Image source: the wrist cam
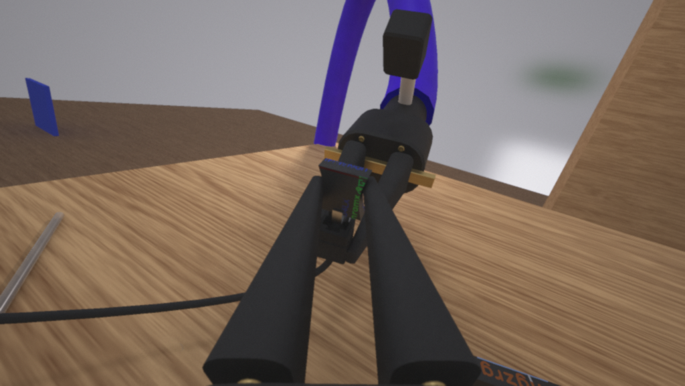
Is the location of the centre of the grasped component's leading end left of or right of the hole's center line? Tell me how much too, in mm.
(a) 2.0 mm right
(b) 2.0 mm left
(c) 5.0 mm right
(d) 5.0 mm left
a
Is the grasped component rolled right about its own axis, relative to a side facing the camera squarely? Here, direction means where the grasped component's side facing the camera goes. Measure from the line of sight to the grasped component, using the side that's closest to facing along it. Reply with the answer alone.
no
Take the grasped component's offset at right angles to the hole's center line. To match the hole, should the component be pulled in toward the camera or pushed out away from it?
Pulled in
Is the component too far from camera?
Yes
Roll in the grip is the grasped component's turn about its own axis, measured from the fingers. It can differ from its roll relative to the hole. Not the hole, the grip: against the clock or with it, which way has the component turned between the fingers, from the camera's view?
with
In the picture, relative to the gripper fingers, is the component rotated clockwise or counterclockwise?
It's rotated clockwise.
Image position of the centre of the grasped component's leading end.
(340, 217)
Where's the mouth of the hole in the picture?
(336, 222)
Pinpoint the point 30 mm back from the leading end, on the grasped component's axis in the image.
(344, 172)
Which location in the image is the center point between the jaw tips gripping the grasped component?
(343, 184)
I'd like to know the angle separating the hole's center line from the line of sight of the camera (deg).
48 deg
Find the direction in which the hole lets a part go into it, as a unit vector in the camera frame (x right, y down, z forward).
[-0.08, 0.81, 0.58]
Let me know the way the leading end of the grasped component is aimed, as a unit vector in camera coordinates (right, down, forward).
[-0.09, 0.81, 0.58]
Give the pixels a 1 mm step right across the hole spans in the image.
1.7
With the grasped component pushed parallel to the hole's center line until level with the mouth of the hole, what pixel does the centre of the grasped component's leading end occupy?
(339, 220)
